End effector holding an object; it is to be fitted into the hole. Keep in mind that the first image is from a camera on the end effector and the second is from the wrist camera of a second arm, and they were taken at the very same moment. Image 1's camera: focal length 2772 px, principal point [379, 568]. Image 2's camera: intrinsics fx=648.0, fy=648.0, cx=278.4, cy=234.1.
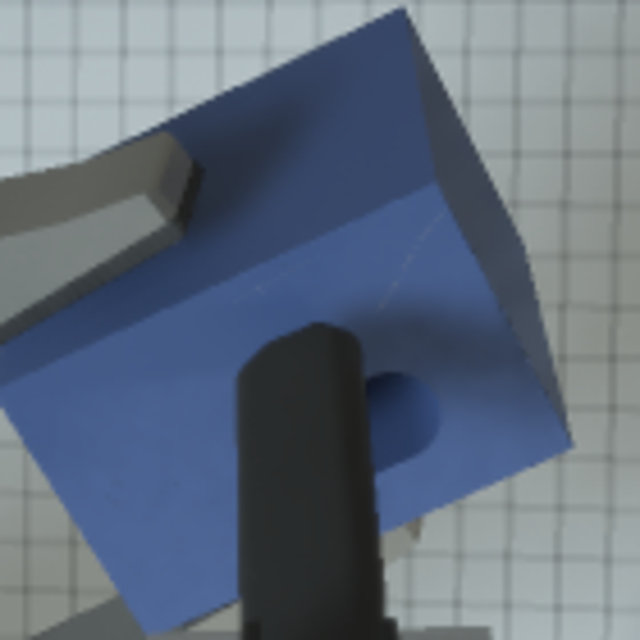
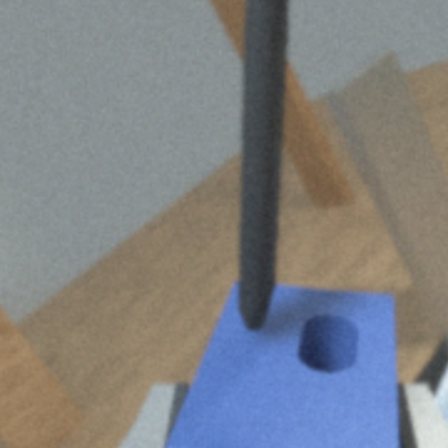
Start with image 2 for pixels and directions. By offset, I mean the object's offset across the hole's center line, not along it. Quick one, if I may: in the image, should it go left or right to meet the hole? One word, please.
right
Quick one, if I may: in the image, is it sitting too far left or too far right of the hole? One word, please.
left
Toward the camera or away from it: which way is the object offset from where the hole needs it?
Away
